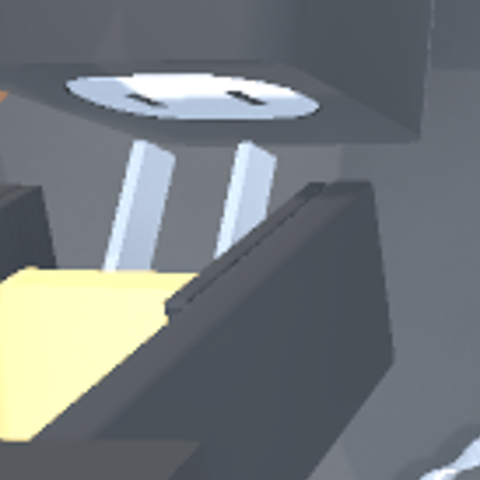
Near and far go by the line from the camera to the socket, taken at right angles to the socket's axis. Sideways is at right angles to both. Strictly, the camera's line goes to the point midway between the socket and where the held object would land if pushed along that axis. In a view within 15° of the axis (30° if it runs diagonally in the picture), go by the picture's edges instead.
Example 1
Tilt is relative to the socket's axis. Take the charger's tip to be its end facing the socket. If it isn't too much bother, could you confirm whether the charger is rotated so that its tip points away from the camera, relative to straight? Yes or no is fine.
Yes

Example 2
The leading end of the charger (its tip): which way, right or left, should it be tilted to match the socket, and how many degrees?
Left, 4°

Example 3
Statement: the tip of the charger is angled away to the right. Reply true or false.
true

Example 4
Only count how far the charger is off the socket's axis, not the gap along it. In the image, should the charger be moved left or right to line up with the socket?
Left
